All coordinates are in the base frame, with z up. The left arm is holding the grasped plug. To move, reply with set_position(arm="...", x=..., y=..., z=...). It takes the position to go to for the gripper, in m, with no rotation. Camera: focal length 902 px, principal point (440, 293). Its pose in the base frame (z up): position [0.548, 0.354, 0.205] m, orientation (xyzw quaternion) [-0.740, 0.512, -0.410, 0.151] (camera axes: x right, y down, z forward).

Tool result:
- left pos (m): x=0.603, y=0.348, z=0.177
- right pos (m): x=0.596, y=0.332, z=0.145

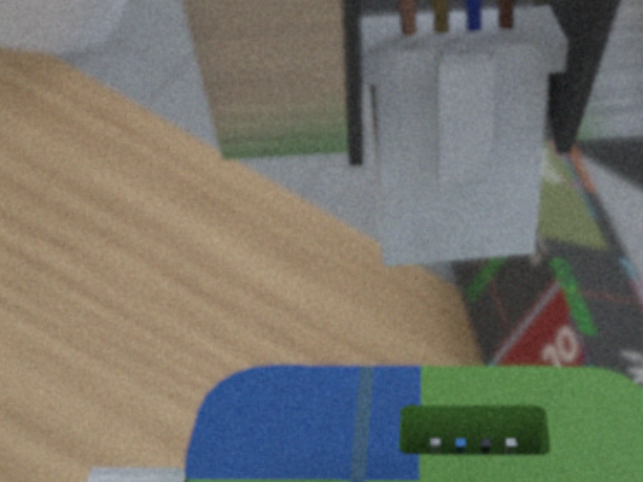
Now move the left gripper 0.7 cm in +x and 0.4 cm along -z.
set_position(arm="left", x=0.610, y=0.348, z=0.173)
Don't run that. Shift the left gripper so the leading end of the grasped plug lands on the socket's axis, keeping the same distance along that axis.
set_position(arm="left", x=0.597, y=0.346, z=0.178)
